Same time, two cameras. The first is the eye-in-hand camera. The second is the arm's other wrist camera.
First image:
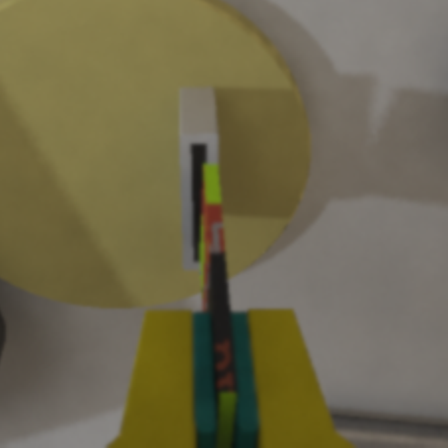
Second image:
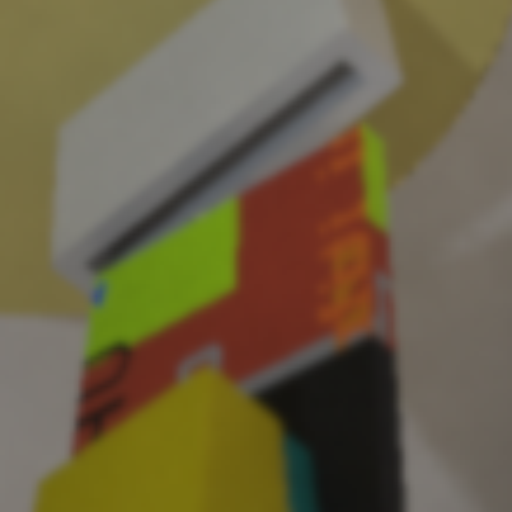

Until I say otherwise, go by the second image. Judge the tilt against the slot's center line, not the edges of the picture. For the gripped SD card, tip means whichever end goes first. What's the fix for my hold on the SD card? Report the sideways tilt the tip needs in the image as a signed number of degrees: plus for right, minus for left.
-7°
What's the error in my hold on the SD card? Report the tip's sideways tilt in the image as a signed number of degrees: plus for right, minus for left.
7°
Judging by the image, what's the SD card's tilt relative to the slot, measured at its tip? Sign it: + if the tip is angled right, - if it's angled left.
7°
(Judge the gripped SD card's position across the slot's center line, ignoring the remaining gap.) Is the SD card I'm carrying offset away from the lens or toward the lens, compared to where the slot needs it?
It's offset away from the lens.
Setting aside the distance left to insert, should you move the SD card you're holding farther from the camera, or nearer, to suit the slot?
Nearer
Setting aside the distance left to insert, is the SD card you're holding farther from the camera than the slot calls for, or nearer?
Farther
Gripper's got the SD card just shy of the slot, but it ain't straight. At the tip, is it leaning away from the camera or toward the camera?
Toward
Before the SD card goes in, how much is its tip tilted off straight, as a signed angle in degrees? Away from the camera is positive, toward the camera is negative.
-6°
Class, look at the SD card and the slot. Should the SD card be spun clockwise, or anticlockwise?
anticlockwise
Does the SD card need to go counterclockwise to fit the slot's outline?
Yes
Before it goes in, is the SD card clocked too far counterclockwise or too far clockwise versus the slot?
clockwise
